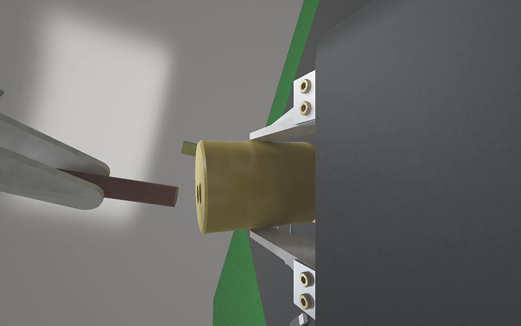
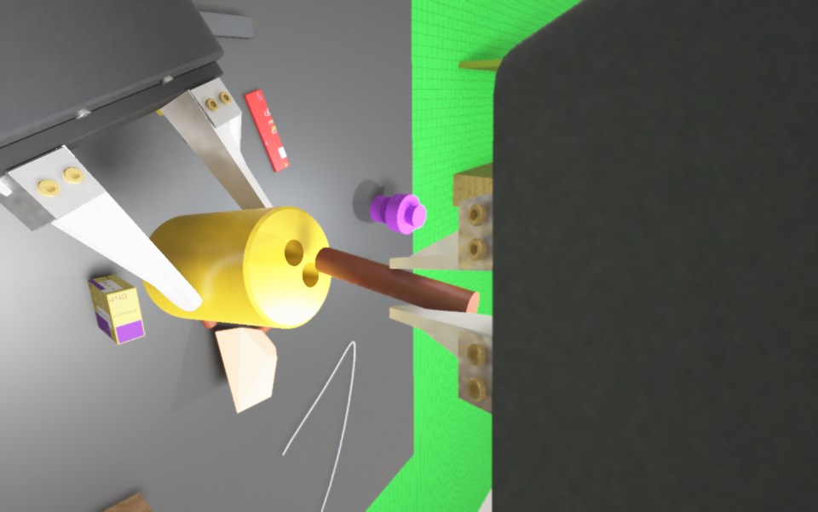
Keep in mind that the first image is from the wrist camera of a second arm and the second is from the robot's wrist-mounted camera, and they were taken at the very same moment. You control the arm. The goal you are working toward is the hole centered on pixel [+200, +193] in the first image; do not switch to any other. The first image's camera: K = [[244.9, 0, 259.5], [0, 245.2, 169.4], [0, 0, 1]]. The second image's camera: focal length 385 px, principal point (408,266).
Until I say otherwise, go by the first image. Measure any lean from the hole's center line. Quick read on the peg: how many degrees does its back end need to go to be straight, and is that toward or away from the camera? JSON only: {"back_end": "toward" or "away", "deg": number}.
{"back_end": "toward", "deg": 8}

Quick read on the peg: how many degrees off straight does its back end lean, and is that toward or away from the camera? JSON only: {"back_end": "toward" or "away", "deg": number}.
{"back_end": "away", "deg": 8}

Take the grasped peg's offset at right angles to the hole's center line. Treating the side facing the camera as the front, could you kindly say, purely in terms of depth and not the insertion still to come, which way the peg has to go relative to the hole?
Toward the front

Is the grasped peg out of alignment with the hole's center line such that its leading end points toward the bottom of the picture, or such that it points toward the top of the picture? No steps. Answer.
Down

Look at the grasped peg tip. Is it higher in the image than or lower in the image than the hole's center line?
Lower

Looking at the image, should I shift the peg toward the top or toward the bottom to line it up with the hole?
Shift it toward the top of the image.
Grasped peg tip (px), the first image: (176,196)
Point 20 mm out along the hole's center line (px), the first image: (160,195)
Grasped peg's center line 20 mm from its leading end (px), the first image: (137,191)
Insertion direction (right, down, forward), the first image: [0.94, -0.02, 0.34]
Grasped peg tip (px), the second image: (324,259)
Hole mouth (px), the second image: (294,252)
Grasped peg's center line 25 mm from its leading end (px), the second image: (371,275)
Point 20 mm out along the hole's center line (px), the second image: (331,252)
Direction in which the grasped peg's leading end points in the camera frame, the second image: [-0.85, -0.25, 0.47]
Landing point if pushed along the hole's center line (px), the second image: (301,259)
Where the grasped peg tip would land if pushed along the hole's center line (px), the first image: (199,195)

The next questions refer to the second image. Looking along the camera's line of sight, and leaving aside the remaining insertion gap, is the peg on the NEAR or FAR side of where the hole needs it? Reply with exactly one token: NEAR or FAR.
FAR

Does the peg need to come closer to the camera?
Yes.
